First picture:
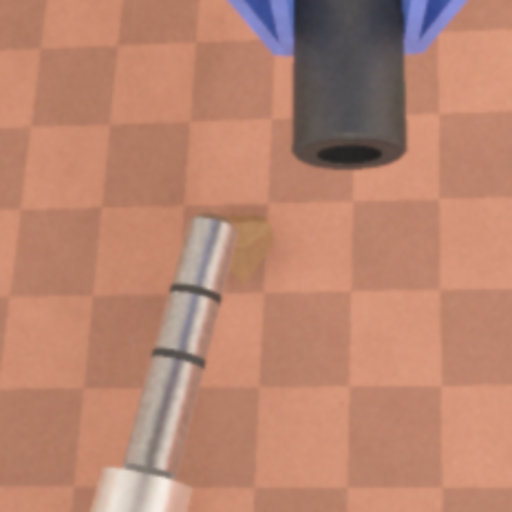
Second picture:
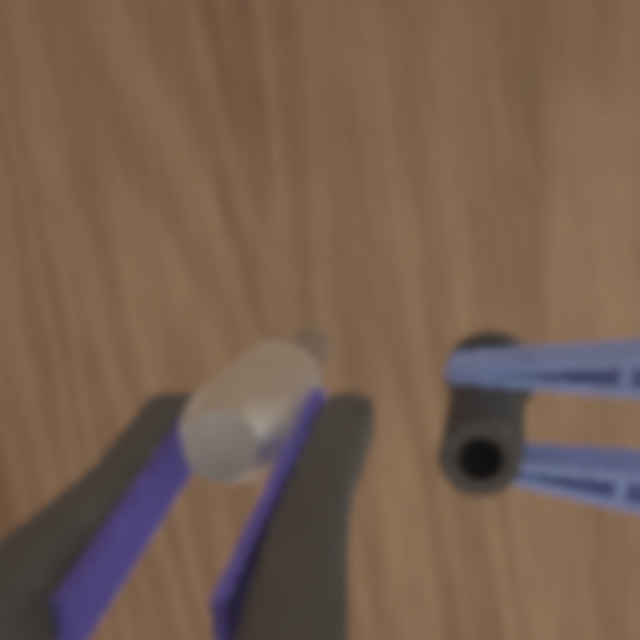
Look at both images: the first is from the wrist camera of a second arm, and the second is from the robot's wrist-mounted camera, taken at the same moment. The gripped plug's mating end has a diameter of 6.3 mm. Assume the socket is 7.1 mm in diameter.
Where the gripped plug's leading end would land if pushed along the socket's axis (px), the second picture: (311, 345)
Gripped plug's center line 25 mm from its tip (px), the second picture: (283, 377)
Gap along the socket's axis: 0.6 mm
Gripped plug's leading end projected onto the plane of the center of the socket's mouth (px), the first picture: (215, 214)
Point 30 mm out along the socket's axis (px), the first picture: (351, 455)
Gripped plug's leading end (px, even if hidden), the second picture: (311, 347)
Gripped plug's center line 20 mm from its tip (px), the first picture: (171, 386)
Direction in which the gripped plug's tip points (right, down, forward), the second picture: [-0.06, -0.08, 1.00]
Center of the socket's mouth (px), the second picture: (480, 459)

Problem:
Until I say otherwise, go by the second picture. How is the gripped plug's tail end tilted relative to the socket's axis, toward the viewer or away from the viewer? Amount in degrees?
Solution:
Toward, 12 degrees

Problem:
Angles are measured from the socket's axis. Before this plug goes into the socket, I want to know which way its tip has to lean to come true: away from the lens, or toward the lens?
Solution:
Toward the lens

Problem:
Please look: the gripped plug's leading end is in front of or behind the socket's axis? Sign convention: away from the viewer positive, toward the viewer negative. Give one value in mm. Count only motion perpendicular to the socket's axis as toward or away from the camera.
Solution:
-9.6

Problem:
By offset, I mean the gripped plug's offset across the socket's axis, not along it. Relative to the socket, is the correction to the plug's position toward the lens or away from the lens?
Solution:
Away from the lens
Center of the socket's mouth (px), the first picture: (349, 154)
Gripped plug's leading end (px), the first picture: (215, 219)

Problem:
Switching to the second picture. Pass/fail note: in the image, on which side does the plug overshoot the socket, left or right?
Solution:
Left
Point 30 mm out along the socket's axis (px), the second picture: (468, 566)
